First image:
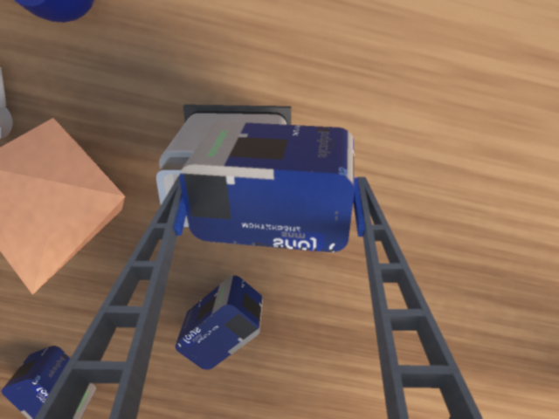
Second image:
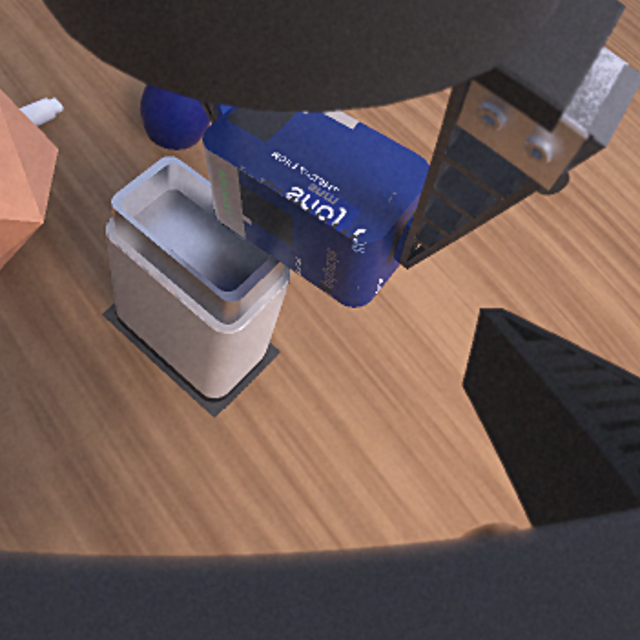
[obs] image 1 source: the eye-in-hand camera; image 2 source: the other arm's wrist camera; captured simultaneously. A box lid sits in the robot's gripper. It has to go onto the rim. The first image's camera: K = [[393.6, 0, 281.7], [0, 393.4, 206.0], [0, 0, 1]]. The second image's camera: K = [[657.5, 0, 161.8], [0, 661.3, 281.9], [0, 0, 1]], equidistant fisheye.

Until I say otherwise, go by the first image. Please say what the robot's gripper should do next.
Swing the box lid's back end 5° right and 8° closer to the camera, pivoting on its leading end. Move the box lid 22 mm left and 27 mm farther from the camera. Then push it straight on.

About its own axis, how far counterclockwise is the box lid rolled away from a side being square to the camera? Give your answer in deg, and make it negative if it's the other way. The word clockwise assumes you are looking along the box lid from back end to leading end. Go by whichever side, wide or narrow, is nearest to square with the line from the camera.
15

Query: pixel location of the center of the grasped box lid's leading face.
[279, 161]

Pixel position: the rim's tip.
[219, 200]

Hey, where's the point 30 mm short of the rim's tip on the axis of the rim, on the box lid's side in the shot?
[206, 239]

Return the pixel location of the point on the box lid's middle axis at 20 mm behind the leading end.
[271, 189]

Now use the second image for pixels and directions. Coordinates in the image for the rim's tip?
[198, 223]

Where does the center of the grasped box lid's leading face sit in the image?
[313, 224]

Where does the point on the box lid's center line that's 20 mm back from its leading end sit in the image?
[314, 183]

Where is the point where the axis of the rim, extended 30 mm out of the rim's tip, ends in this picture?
[203, 159]

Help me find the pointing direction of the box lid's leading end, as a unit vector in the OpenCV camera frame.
[0.17, 0.50, 0.85]

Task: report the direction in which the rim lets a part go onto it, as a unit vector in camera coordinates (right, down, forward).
[0.00, 0.50, 0.87]

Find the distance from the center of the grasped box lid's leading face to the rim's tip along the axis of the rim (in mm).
5

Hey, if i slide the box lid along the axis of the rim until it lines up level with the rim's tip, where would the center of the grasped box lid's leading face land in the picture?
[309, 234]

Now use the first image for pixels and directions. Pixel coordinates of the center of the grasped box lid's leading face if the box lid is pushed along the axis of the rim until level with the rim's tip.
[280, 156]

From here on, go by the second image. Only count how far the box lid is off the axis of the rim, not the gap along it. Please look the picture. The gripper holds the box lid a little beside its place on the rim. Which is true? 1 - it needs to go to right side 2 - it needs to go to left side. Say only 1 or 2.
2

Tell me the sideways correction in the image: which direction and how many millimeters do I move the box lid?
Left, 34 mm
